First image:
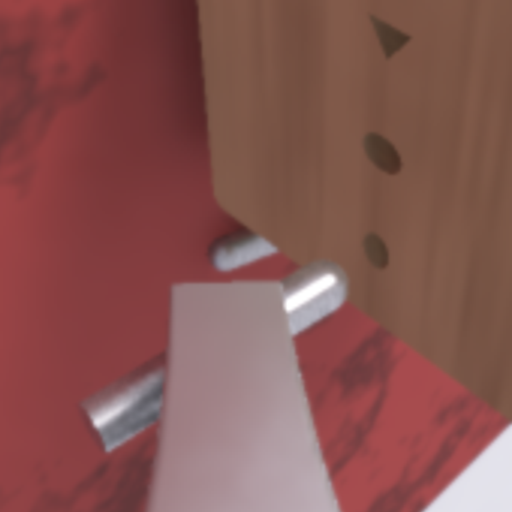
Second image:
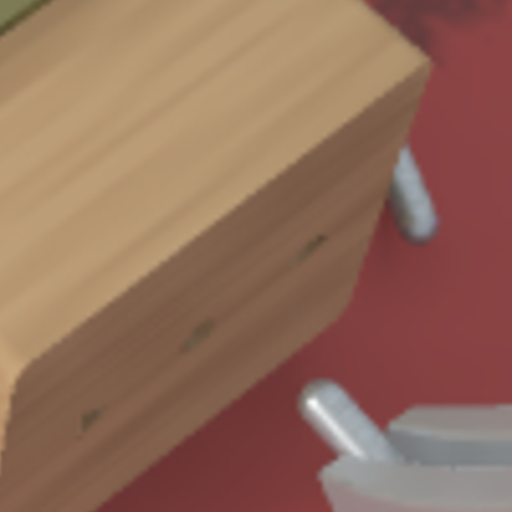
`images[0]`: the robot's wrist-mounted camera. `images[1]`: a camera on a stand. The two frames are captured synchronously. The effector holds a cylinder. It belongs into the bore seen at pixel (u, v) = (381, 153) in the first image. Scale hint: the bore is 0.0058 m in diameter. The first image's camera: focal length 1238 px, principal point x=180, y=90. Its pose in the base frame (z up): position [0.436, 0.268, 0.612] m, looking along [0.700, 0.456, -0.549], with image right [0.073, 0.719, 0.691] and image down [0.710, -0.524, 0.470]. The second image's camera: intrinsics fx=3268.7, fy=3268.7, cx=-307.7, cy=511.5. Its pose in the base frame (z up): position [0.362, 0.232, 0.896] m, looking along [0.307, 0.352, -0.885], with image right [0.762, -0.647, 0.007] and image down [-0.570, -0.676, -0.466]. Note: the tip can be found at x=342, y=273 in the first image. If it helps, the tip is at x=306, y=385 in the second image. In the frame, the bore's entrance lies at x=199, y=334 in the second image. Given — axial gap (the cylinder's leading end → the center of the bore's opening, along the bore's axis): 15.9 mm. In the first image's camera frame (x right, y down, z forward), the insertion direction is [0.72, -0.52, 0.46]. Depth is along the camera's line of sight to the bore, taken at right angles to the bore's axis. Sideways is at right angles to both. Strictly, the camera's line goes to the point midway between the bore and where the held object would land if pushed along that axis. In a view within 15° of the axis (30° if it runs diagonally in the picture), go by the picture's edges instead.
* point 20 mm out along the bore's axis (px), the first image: x=264, y=253
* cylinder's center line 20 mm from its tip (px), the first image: x=189, y=367
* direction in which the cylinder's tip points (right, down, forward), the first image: [0.83, -0.43, 0.35]
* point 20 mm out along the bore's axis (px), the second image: x=316, y=443
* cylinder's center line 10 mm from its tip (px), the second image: x=363, y=448
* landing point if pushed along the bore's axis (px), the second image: x=212, y=298
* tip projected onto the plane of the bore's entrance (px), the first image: x=434, y=191
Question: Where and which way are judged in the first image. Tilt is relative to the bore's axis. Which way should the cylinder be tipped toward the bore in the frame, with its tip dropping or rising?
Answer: rising
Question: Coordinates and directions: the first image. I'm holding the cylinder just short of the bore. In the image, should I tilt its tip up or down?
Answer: Up
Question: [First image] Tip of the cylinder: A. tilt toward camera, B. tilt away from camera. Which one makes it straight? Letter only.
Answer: B
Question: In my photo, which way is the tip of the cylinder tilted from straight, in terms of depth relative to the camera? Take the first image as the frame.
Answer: Toward the camera
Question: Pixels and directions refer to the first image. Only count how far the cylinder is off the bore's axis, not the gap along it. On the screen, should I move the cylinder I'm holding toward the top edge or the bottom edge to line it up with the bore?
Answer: top
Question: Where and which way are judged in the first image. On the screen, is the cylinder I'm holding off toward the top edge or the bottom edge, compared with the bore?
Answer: bottom
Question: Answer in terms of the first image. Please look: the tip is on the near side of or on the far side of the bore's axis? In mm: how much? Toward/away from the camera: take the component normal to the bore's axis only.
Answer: 3.0 mm to the near side
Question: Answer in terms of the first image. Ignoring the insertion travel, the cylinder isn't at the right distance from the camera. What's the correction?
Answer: Move it farther from the camera.
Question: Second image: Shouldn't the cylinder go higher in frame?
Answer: No
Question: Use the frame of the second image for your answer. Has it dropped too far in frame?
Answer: No
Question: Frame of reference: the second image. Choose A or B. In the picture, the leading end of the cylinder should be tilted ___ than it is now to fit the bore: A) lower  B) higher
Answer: A
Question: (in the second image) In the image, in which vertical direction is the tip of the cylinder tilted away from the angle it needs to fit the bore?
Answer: Up
